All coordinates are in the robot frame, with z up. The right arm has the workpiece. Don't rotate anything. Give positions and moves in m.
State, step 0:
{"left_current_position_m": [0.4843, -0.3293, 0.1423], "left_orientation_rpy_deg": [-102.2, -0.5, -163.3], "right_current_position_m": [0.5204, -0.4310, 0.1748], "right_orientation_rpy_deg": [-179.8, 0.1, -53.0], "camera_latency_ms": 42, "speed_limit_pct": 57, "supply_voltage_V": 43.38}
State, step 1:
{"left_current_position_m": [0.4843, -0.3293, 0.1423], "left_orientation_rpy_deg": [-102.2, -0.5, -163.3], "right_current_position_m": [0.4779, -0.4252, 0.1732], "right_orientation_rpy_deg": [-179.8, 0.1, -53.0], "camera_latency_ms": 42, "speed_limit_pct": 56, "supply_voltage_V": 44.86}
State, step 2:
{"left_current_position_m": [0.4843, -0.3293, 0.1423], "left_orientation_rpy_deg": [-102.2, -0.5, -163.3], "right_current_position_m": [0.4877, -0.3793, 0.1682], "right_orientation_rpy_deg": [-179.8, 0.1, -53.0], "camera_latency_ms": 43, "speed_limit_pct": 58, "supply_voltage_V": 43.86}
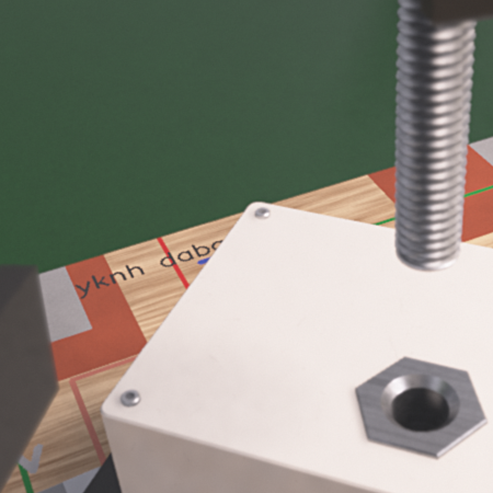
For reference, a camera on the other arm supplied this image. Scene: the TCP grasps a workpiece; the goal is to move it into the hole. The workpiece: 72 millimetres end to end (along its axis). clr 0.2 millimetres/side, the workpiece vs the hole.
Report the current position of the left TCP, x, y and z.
[0.4843, -0.3293, 0.1423]
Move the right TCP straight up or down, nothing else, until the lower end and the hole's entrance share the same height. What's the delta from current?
[0.0000, 0.0000, -0.0394]
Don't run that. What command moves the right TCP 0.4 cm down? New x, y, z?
[0.4877, -0.3793, 0.1642]
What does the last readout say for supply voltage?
43.86 V
